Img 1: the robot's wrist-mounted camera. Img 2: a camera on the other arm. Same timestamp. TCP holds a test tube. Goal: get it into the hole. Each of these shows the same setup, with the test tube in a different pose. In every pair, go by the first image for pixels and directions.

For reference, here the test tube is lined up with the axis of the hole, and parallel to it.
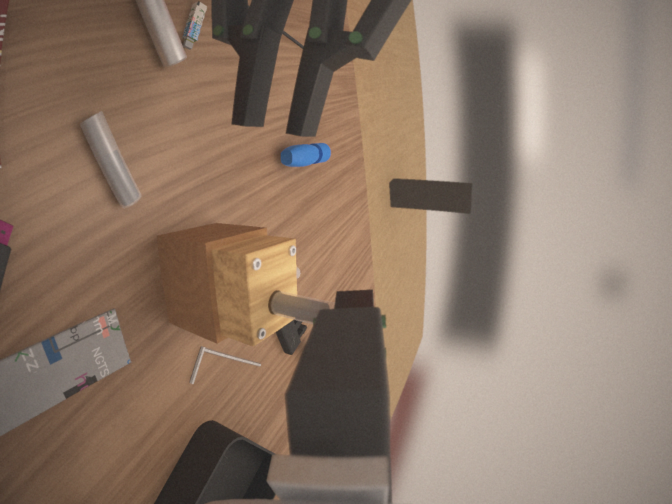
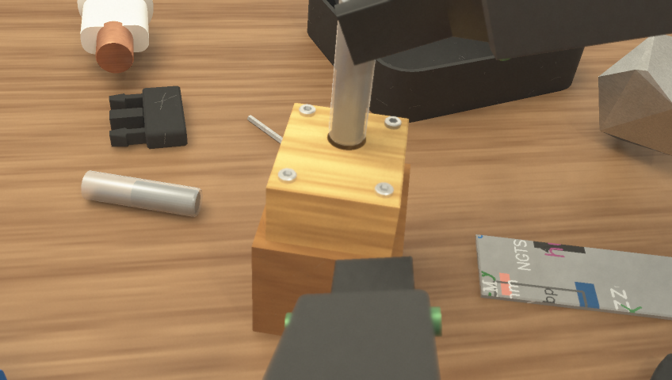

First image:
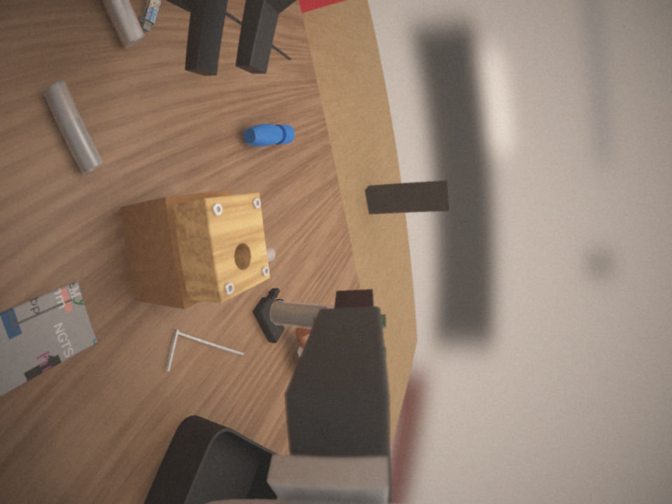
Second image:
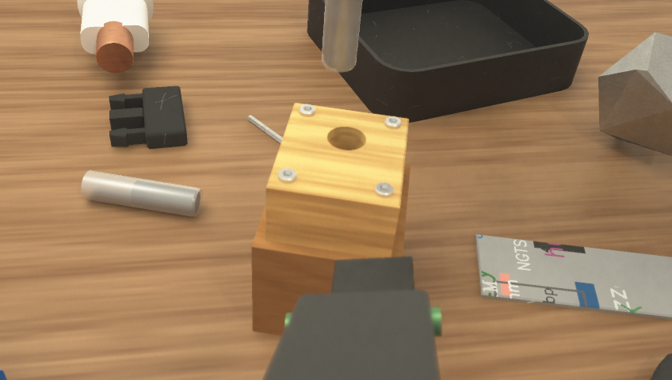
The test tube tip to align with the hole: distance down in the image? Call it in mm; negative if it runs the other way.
-27.1

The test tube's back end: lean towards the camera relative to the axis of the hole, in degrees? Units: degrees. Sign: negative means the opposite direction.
-1

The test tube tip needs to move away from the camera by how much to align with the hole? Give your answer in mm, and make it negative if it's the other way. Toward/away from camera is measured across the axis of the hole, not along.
-17.6

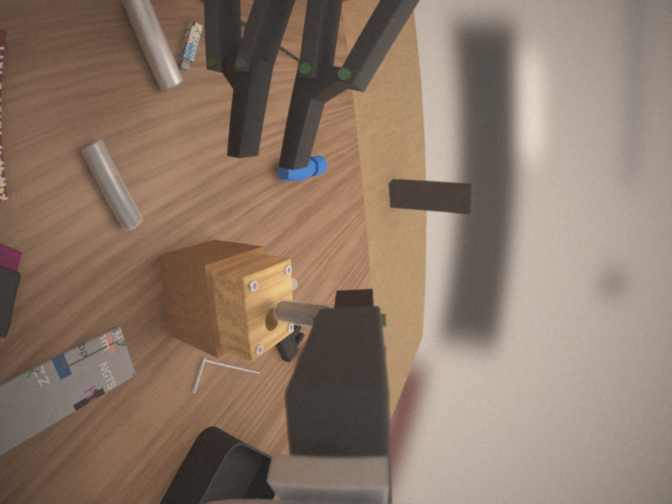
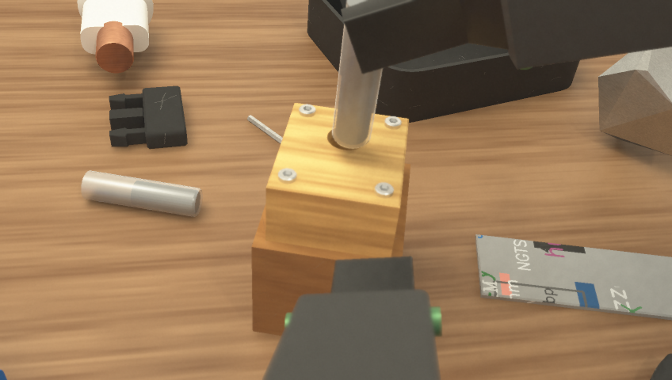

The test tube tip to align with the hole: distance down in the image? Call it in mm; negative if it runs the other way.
5.9

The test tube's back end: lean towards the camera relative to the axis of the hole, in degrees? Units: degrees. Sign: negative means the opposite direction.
5

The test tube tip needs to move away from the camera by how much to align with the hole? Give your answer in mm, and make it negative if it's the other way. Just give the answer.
5.6
